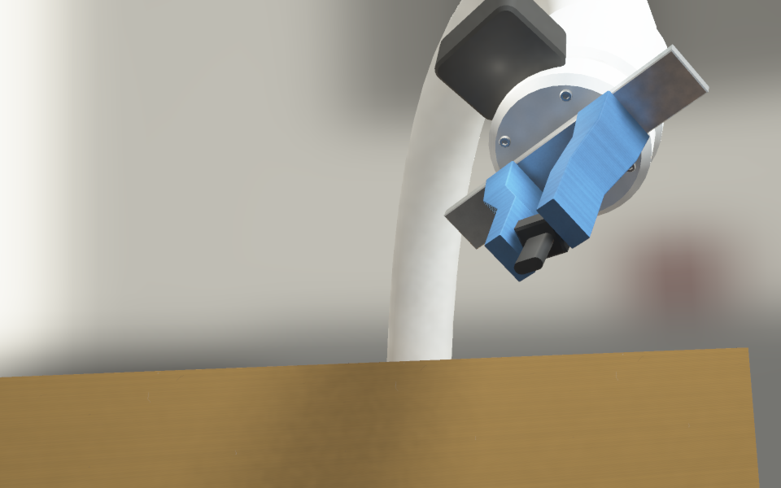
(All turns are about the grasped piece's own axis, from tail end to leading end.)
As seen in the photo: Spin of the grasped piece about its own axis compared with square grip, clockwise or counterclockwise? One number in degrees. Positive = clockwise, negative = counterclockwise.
16
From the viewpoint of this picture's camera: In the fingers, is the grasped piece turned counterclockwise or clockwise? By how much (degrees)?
Clockwise, 16°
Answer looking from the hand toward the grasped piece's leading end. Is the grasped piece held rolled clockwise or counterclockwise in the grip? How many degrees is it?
Counterclockwise, 16°
